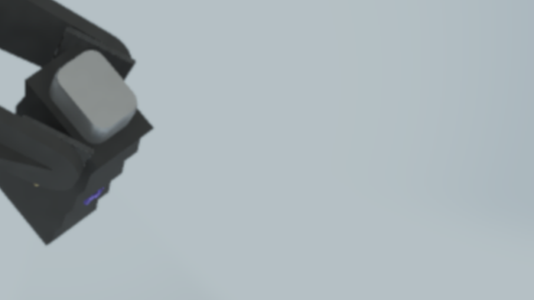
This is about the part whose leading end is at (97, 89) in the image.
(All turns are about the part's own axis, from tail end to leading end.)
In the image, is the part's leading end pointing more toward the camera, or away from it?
Toward

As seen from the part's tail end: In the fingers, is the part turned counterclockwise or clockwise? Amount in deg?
Counterclockwise, 27 deg
